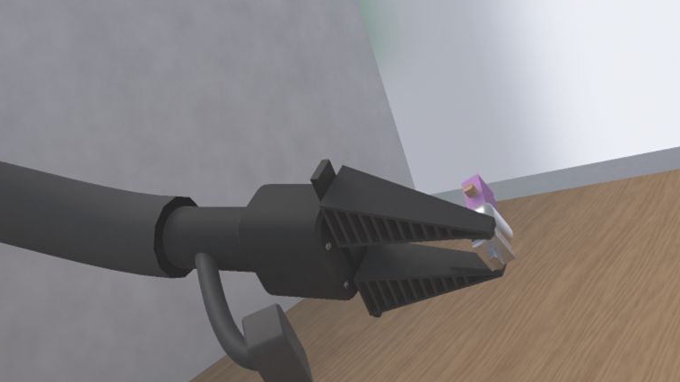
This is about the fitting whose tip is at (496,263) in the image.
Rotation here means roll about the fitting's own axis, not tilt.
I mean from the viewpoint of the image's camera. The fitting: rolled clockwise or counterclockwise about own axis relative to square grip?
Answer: counterclockwise
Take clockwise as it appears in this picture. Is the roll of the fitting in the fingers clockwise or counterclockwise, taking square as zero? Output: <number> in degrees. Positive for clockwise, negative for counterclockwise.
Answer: -18
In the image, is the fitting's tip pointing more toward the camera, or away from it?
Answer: toward
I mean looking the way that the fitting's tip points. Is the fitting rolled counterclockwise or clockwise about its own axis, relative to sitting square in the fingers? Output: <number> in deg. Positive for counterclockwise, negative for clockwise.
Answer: -18
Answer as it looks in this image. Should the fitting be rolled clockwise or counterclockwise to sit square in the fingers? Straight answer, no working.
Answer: clockwise
